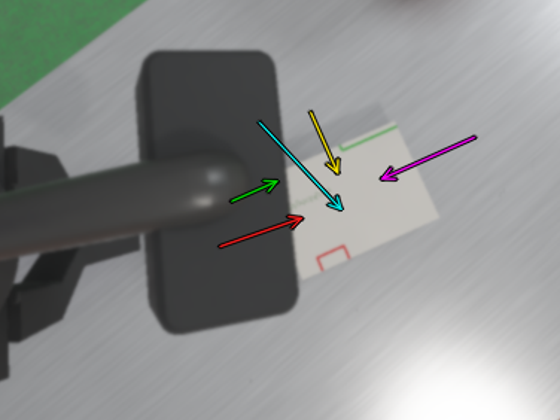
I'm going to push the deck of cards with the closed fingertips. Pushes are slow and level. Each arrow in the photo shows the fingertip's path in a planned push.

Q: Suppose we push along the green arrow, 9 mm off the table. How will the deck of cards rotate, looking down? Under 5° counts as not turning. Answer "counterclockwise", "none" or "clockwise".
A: clockwise
